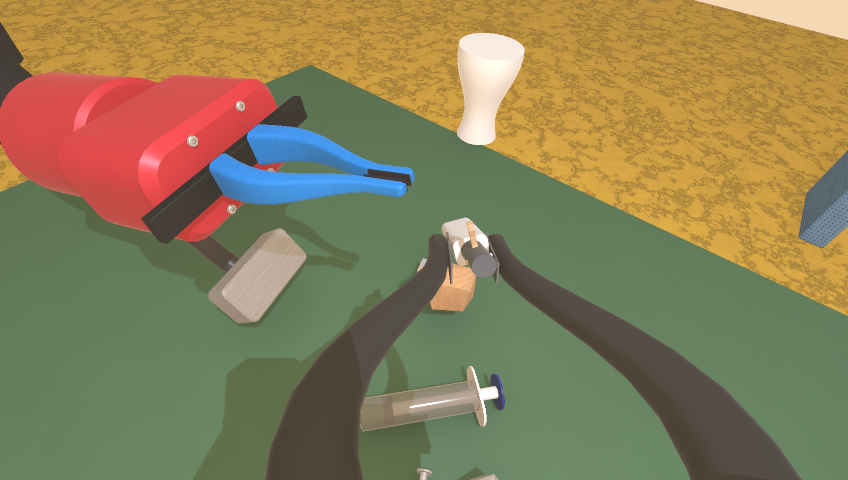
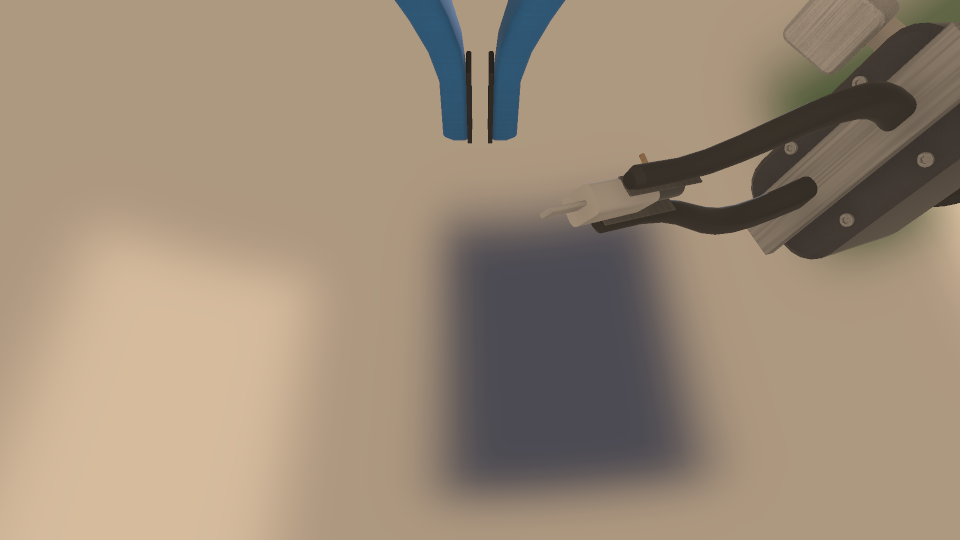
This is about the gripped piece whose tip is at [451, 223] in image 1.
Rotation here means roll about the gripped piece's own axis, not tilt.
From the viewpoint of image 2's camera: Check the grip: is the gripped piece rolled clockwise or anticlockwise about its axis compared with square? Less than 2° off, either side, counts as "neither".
clockwise

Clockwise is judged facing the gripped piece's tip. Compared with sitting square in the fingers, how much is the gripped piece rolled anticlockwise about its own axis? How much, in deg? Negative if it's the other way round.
-14

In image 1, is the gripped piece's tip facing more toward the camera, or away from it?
away

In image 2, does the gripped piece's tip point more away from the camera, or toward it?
toward
